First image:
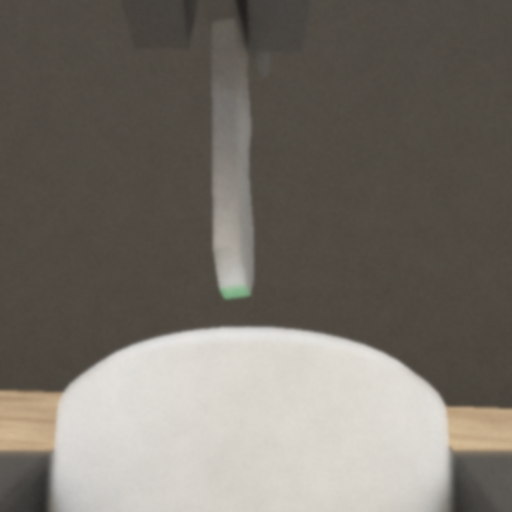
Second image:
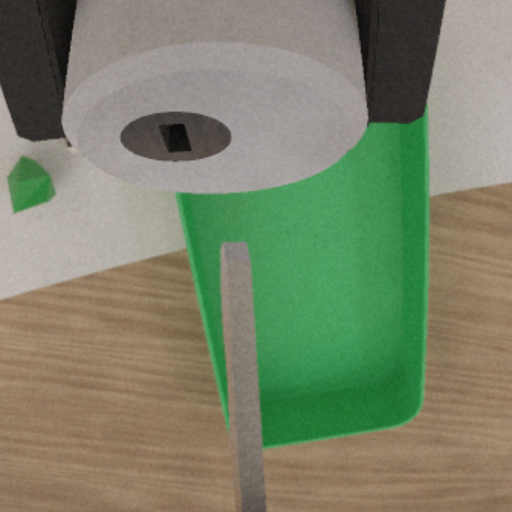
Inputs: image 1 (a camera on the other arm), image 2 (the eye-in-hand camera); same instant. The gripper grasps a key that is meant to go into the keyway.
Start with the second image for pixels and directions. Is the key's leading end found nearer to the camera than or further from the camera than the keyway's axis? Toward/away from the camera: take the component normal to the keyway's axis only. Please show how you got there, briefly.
The second image: tip at [233, 244], keyway at [175, 138]
The first image: tip at [235, 291], keyway at [299, 397]
Let g be the gap along the axis, d the offset away from the second image's camera, and s the offset to the right in the second image
s ≈ 6.5 mm
In the second image it looks 11.9 mm out along the axis: 0.89 g + 0.45 d - 0.02 s = 11.9
In the first image it looks 10.5 mm out along the axis: 0.91 g - 0.41 d - 0.04 s = 10.5
Solving: g = 12.6 mm, d = 1.8 mm
=> further

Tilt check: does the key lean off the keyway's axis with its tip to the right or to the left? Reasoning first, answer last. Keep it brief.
Tip at [233, 244]
20 mm back along its center line: [243, 423]
If it were straight, that would be at [237, 424]
The difference has a component of 6.3 px to the right
At about 9.22 px/mm, that's 6.3 / 9.22 = 0.7 mm
Its rear end leans asin(0.7 / 20) = 2° that way, so its tip points to the left
=> left

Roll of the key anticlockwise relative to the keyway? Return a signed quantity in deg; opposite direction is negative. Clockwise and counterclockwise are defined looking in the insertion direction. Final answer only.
-11

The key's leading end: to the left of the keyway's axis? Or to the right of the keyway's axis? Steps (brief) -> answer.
Tip at [233, 244], keyway at [175, 138]
Gap along the axis ≈ 12.6 mm
Pushed straight in, it lands at [231, 144]
Its miss has a component of 56.0 px to the right
Scale that way ≈ 8.56 px/mm
Offset = 56.0 / 8.56 = 6.5 mm
=> right

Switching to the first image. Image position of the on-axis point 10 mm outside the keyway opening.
[299, 303]

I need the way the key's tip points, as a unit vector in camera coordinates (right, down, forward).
[0.03, 0.92, -0.40]

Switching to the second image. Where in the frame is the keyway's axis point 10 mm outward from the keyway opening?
[174, 218]

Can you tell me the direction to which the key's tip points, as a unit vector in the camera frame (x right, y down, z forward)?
[-0.06, -0.99, 0.08]

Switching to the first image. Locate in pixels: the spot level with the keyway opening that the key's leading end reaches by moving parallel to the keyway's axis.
[232, 408]
